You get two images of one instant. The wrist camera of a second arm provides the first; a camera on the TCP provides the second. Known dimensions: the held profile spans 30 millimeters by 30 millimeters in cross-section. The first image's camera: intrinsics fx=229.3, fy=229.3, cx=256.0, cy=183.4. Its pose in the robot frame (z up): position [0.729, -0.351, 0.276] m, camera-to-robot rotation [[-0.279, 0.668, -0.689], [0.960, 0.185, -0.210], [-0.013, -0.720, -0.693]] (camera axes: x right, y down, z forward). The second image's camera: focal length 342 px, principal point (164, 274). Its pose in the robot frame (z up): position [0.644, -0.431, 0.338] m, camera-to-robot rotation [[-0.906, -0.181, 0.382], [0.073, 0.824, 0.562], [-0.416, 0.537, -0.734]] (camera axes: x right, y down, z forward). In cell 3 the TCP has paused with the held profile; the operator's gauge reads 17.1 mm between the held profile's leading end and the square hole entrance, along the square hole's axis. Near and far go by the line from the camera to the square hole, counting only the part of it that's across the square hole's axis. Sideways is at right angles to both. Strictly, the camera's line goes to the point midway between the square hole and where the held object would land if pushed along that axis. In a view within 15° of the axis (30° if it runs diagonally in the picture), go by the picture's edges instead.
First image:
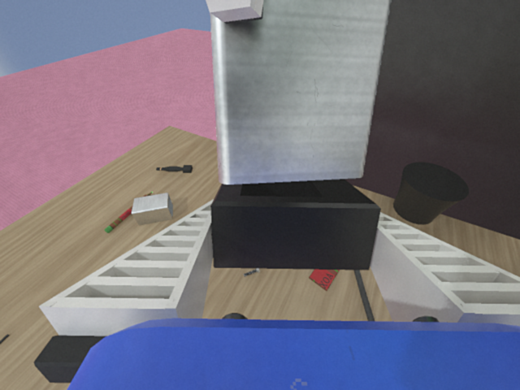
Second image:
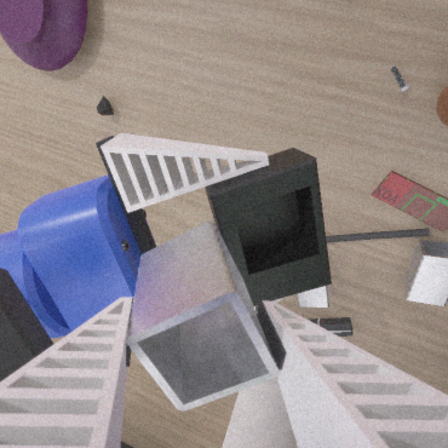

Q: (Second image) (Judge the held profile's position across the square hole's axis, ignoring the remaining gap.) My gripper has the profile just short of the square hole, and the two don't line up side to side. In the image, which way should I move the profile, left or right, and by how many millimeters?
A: Right, 35 mm
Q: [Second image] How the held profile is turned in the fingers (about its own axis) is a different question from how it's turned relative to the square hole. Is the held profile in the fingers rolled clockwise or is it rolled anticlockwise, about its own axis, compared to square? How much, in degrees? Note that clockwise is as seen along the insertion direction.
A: 31 degrees anticlockwise
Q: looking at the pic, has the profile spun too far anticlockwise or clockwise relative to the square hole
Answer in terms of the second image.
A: anticlockwise
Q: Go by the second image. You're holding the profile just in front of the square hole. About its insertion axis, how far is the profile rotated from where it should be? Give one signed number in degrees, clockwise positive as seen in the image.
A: -10°
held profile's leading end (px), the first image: (277, 162)
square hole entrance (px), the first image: (278, 183)
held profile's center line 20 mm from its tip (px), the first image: (280, 76)
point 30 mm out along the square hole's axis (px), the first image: (281, 110)
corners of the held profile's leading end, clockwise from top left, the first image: (217, 153), (310, 150), (367, 177), (218, 184)
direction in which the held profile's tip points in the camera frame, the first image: [-0.01, 0.95, 0.32]
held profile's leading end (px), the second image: (193, 270)
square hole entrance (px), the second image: (277, 233)
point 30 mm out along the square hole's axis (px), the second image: (305, 267)
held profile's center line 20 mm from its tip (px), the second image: (196, 299)
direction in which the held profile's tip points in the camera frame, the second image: [0.01, -0.48, 0.88]
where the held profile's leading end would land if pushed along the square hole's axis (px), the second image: (189, 251)
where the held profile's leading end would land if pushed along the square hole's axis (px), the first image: (274, 223)
